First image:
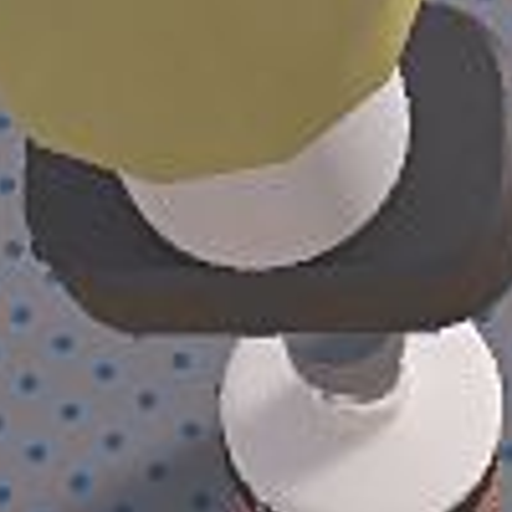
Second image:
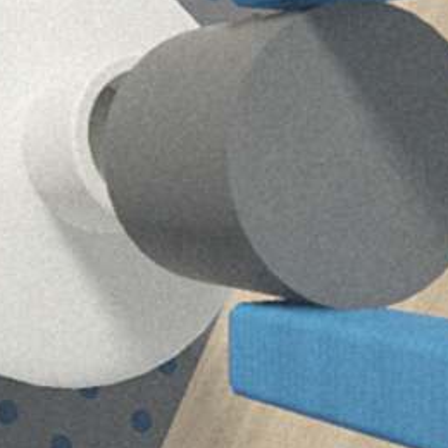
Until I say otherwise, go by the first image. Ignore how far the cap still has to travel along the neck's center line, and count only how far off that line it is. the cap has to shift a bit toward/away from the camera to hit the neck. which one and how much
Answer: toward, 2.3 mm
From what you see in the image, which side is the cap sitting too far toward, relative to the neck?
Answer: The left
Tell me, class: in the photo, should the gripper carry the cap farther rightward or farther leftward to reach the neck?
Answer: It should carry it farther rightward.
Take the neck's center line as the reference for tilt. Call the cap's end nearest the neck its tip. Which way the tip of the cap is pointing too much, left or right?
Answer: It points too much to the right.
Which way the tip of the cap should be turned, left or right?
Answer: It should be turned to the left.
